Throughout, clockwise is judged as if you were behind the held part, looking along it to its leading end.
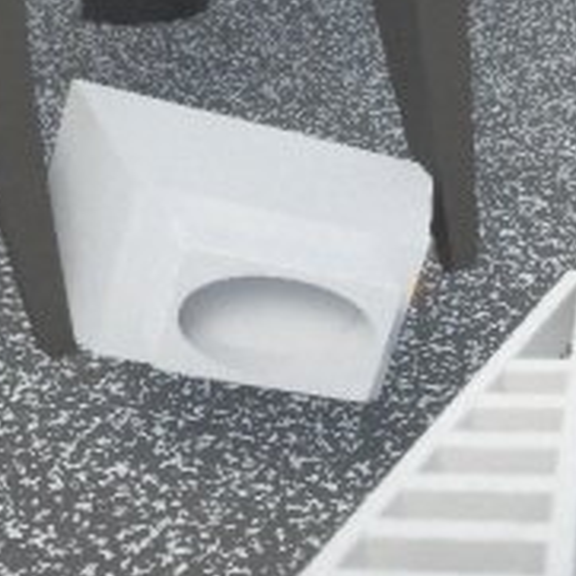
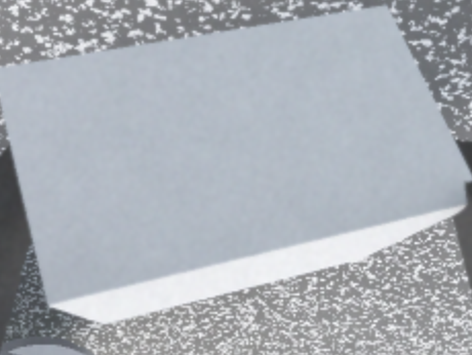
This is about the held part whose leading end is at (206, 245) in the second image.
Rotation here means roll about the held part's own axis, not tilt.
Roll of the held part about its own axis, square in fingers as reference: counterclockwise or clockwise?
Counterclockwise
